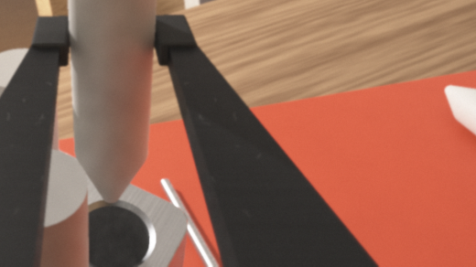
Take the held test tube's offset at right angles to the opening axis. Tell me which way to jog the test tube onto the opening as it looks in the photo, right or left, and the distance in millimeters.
Right, 1.0 millimeters
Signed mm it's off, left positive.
1.0 mm
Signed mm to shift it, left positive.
-1.0 mm
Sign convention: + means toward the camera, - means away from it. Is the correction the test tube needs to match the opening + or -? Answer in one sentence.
The correction is +.
